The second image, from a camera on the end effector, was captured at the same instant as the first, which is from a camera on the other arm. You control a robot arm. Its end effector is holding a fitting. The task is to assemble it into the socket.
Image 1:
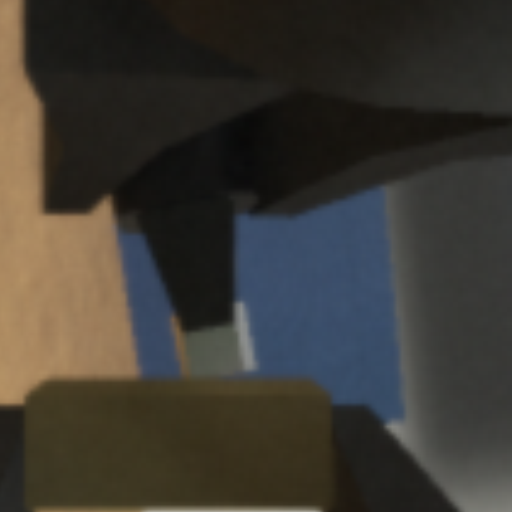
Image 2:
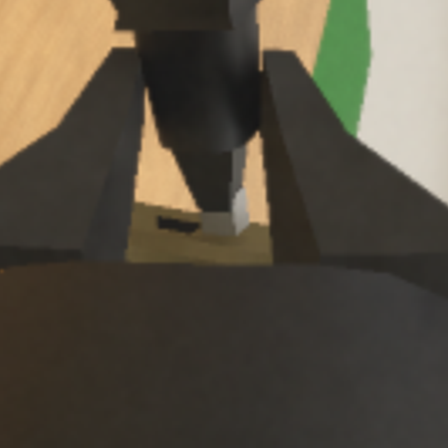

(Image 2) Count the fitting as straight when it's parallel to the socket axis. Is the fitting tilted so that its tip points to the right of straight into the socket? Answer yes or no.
yes
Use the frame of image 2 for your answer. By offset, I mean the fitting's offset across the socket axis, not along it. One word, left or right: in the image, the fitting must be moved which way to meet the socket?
left
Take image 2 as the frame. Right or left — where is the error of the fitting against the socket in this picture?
Right
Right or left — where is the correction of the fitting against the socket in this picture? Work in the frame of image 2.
Left
